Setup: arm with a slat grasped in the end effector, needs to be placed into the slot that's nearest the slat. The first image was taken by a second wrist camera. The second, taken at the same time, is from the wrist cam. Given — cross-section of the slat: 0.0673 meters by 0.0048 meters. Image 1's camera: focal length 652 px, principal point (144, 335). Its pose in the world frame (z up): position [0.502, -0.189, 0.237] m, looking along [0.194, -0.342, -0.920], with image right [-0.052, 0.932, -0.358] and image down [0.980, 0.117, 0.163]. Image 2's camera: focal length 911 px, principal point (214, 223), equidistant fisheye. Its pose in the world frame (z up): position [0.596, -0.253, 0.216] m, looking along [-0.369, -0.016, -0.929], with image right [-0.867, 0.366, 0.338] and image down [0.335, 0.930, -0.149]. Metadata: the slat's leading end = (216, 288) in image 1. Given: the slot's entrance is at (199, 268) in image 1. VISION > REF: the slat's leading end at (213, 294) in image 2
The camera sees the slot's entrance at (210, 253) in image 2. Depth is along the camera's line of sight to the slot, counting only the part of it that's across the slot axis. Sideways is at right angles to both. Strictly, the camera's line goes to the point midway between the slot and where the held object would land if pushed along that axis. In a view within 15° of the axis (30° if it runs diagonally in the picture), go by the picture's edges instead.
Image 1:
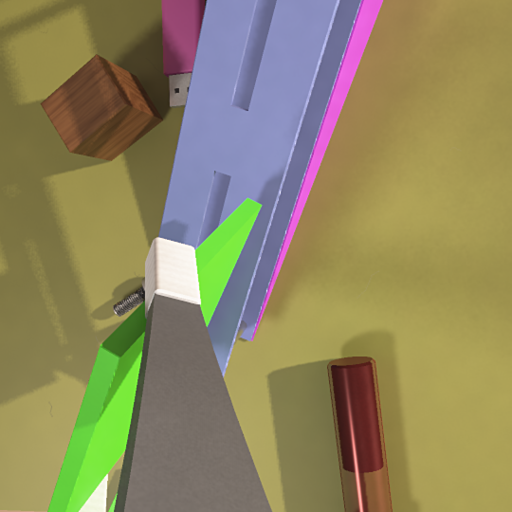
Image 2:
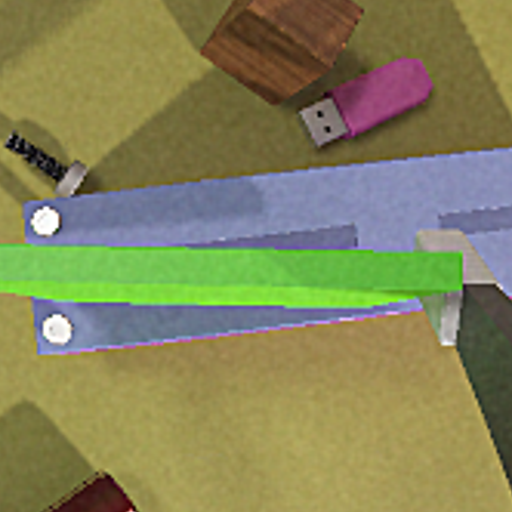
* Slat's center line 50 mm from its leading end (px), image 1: (149, 368)
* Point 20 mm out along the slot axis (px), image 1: (175, 291)
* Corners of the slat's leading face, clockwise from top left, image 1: (247, 197), (262, 204), (190, 364), (179, 357)
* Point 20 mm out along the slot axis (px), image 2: (211, 245)
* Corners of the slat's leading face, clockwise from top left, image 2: (62, 279), (366, 285), (365, 307), (62, 301)
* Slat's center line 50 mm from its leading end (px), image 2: (204, 282)
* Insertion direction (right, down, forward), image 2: [-0.02, 0.12, 0.99]
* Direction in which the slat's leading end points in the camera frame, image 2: [0.03, 0.12, 0.99]
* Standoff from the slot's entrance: 8.0 mm
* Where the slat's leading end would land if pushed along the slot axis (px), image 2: (212, 295)
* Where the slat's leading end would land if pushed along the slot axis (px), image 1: (224, 279)

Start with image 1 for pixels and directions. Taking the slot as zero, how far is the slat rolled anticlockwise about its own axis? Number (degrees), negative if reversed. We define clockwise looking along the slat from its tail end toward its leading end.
-8

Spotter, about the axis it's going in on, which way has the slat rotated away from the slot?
Clockwise

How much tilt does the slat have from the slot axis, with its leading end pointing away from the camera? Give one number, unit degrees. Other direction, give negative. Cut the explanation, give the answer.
-2

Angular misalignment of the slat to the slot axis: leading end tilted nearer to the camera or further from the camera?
Nearer

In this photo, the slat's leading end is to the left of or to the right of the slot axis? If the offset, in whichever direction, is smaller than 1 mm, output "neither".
Right

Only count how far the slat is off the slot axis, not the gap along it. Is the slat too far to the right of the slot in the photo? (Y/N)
Y

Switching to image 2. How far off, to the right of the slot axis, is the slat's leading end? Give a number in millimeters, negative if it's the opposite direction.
0.5
